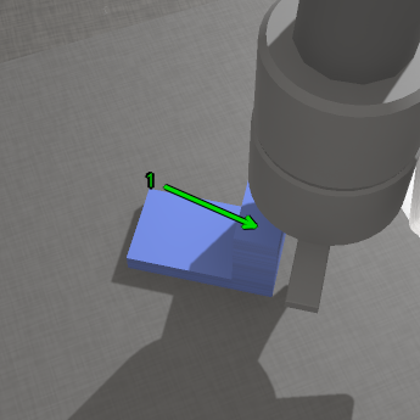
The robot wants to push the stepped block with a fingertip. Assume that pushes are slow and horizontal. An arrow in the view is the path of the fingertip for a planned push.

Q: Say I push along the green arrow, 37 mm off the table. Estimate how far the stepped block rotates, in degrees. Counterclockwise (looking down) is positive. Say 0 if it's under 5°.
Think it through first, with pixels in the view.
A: The push goes from (165, 187) to (254, 226).
In the view, it goes mostly right.
The center of mass is at (236, 233). Projected to the push's height, it's at (237, 216).
The push's line passes through the center of mass.
Pushing right, through the center of mass, slides it with almost no turn.
Answer: 0
